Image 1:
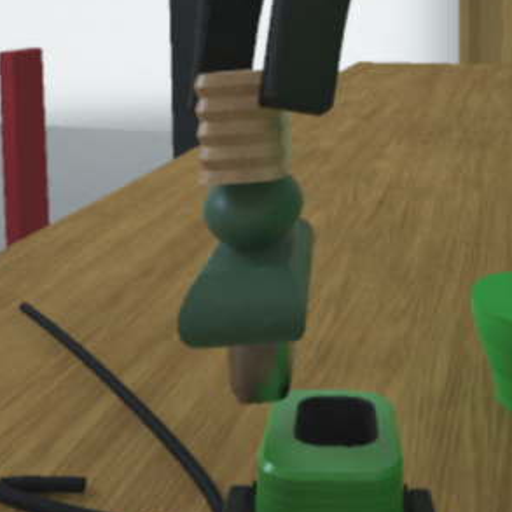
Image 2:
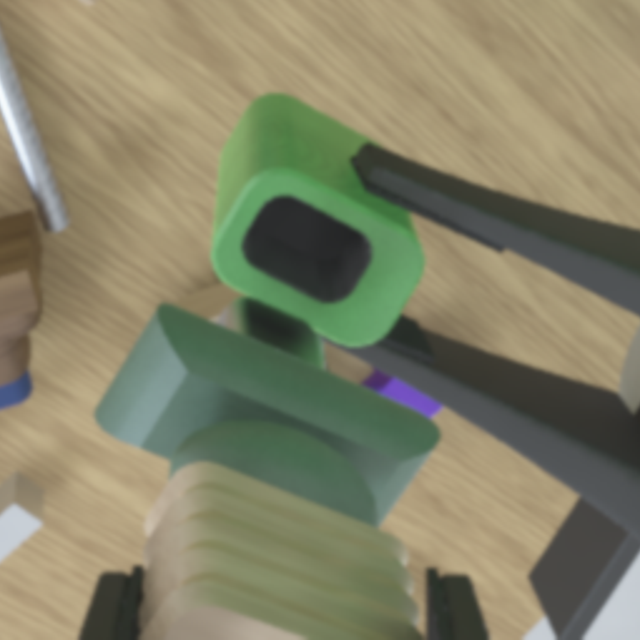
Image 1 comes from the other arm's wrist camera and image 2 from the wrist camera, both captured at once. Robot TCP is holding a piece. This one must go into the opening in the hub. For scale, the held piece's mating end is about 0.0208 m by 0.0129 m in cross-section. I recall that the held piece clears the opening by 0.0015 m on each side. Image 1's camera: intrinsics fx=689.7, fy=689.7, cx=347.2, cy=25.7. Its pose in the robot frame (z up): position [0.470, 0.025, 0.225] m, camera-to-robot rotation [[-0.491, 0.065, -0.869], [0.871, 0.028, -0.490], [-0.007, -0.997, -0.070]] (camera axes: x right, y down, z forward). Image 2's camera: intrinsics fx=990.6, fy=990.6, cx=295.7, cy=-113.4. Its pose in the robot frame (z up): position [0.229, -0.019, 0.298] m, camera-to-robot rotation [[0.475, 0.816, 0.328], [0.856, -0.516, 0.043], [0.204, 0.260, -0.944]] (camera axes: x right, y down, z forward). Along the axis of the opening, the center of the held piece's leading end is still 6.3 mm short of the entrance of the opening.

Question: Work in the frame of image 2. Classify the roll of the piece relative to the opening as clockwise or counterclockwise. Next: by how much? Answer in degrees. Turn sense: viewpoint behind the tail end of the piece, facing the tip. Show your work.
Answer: Across its tip, its midline runs from (225, 312) to (302, 345)
Matched to the opening, that would run from (225, 311) to (302, 346)
So it's rolled about 1° counterclockwise
Answer: Counterclockwise, 1°

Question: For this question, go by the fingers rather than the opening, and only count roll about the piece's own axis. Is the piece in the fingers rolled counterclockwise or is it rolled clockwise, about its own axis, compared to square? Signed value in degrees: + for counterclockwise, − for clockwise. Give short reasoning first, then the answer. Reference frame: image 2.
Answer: Across its tip, its midline runs from (225, 312) to (302, 345)
Square in the fingers, that would run from (219, 331) to (308, 327)
So it's rolled about 29° clockwise
Answer: -29

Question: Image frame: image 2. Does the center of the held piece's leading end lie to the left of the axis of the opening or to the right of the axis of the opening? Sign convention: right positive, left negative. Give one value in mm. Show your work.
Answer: Tip at (264, 329), opening at (307, 249)
Gap along the axis ≈ 6.3 mm
Pushed straight in, it lands at (264, 310)
Its miss has a component of 46.5 px left
Scale that way ≈ 5.09 px/mm
Offset = 46.5 / 5.09 = 9.1 mm
Answer: -9.1

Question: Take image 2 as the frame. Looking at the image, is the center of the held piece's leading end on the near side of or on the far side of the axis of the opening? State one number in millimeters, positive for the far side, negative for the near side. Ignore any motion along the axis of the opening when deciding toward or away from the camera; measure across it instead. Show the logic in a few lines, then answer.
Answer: Image 2: tip at (264, 329), opening at (307, 249)
Image 1: tip at (265, 383), opening at (336, 419)
Let g be the gap along the axis, d the offset away from image 2's camera, and s the offset to the right in image 2
s ≈ -9.1 mm
In image 2 it looks 13.3 mm out along the axis: 0.46 g + 0.88 d + 0.04 s = 13.3
In image 1 it looks 6.3 mm out along the axis: 0.93 g - 0.2 d - 0.31 s = 6.3
Solving: g = 6.4 mm, d = 12.2 mm
Answer: +12.2

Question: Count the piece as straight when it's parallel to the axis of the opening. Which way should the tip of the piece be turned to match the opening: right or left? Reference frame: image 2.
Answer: Right

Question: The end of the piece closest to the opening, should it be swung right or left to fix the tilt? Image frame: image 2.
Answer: It should be swung right.

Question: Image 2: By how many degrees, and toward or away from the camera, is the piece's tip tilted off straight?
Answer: 8 degrees, toward the camera.

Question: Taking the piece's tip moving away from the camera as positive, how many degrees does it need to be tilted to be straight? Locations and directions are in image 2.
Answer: 8°
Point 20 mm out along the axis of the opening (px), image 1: (338, 318)
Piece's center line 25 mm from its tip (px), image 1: (257, 263)
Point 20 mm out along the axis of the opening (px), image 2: (313, 305)
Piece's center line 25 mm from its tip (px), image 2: (271, 432)
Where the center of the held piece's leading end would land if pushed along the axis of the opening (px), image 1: (263, 415)
